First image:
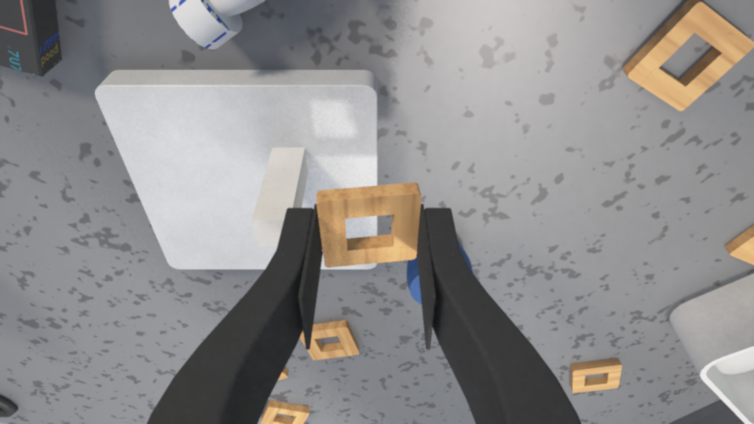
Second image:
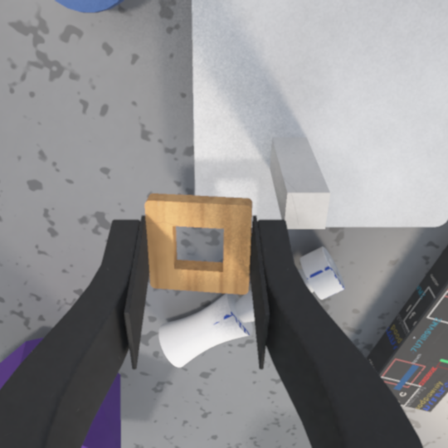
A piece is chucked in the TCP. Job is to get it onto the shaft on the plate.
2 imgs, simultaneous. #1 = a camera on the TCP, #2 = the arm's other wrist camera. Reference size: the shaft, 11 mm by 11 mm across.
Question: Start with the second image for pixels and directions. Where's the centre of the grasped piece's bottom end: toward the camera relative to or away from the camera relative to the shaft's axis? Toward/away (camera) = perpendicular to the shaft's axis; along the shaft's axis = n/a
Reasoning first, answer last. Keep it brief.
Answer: The second image: leading end at (200, 240), shaft at (306, 211)
The first image: leading end at (368, 220), shaft at (273, 233)
Let g be the gap along the axis, d the offset away from the second image's camera, and s the offset to the right in the second image
s ≈ -28.7 mm
In the second image it looks -1.1 mm out along the axis: 0.54 g + 0.82 d + 0.17 s = -1.1
In the first image it looks -8.9 mm out along the axis: 0.72 g - 0.62 d + 0.31 s = -8.9
Solving: g = 2.5 mm, d = 2.9 mm
So: away
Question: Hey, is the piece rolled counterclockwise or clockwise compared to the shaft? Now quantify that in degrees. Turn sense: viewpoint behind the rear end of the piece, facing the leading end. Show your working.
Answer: Across its leading end, its midline runs from (151, 237) to (250, 243)
Matched to the shaft, that would run from (151, 237) to (250, 243)
So it's rolled about 0°
So: 0 degrees
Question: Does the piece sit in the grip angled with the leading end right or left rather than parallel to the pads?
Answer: right
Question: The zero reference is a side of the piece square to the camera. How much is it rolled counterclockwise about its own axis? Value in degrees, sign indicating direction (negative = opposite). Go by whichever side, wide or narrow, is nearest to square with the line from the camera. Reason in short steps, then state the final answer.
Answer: Across its leading end, its midline runs from (151, 237) to (250, 243)
Square to the camera, that would run from (152, 227) to (249, 253)
So it's rolled about 13° counterclockwise
So: 13
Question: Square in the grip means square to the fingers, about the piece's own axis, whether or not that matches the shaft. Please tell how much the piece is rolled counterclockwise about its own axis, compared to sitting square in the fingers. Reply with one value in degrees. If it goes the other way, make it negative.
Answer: 0
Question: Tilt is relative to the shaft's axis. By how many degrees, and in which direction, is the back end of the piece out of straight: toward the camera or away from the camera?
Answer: 5°, toward the camera
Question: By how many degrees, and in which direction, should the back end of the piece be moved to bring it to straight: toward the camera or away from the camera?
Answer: 5°, away from the camera
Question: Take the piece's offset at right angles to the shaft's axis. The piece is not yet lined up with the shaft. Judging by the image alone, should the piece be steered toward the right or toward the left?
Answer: Toward the right
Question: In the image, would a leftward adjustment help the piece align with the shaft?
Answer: No
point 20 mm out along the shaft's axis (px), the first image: (261, 287)
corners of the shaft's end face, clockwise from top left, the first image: (251, 219), (290, 219), (294, 246), (258, 246)
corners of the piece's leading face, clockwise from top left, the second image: (148, 192), (252, 197), (248, 284), (154, 278)
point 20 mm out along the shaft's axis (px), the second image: (321, 256)
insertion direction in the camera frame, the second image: [0.00, -0.54, 0.84]
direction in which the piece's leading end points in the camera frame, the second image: [0.12, -0.48, 0.87]
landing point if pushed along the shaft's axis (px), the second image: (200, 235)
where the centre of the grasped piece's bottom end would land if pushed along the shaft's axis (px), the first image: (368, 214)
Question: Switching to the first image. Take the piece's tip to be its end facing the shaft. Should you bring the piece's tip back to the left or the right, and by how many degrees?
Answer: The right, 7°
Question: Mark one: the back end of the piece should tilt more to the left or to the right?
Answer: left
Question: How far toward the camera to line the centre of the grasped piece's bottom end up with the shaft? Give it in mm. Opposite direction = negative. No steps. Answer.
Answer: -12.2
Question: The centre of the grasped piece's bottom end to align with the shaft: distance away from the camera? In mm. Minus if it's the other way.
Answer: 12.2
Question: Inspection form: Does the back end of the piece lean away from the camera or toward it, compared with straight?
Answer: The back end leans 3° away from the camera.
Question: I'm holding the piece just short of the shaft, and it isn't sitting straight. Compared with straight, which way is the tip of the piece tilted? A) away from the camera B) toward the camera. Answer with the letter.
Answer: B
